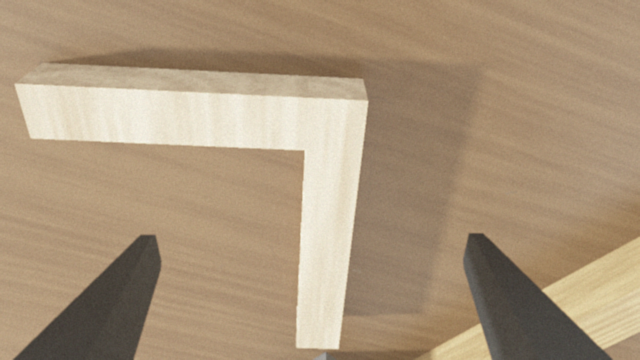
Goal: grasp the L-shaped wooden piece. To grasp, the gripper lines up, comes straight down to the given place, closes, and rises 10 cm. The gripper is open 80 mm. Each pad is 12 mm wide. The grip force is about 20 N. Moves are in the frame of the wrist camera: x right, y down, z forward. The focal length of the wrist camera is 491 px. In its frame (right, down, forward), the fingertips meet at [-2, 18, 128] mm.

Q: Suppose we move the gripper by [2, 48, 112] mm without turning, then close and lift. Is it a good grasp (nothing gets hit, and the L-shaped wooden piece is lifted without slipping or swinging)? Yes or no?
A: Yes

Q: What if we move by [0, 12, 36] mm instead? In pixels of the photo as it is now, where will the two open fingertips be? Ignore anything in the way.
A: [194, 268] and [434, 266]
